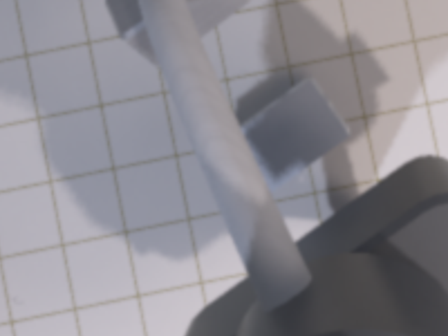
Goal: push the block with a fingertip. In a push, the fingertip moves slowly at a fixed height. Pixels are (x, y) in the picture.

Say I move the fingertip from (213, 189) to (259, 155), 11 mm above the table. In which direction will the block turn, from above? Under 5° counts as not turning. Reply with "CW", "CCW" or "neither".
neither

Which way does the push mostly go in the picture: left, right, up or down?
right
